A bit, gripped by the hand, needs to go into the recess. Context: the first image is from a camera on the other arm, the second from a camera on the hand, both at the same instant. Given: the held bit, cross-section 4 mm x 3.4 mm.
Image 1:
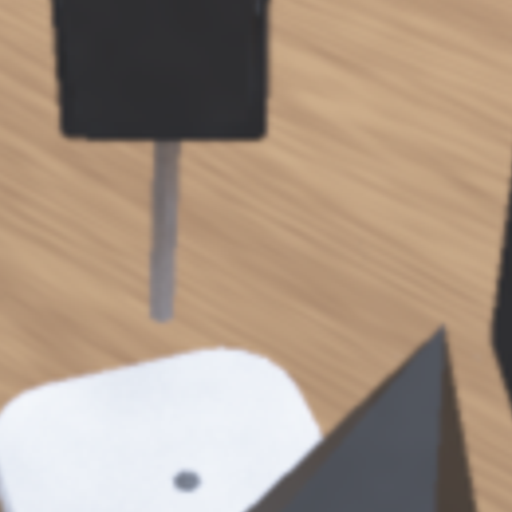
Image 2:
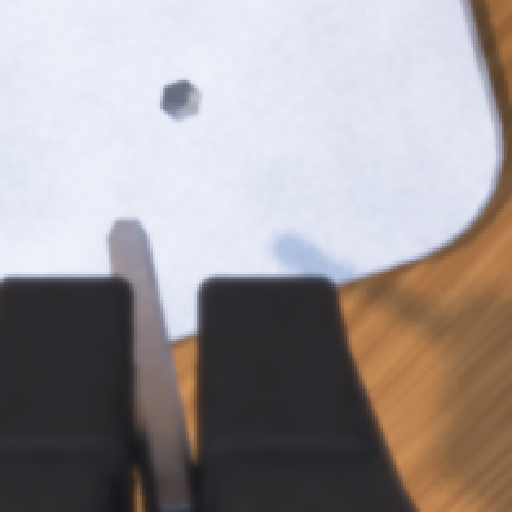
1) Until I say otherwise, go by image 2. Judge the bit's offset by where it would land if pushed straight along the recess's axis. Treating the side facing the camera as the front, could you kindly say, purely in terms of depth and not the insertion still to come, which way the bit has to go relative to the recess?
Toward the front
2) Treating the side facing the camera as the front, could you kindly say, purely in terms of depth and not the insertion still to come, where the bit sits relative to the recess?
Behind it
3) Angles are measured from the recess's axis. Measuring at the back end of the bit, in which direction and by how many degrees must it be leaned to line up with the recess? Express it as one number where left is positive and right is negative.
+4°
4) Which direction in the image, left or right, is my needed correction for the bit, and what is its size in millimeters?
Right, 6 mm
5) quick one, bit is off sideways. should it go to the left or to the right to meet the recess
to the right
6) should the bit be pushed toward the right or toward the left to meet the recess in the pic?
toward the right
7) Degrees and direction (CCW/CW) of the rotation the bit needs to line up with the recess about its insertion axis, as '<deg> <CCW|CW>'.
18 CCW
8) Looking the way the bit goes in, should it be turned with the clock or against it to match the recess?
Against it
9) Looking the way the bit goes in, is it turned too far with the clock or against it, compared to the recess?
With it
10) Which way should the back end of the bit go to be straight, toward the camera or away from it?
Away from the camera, by 3°.
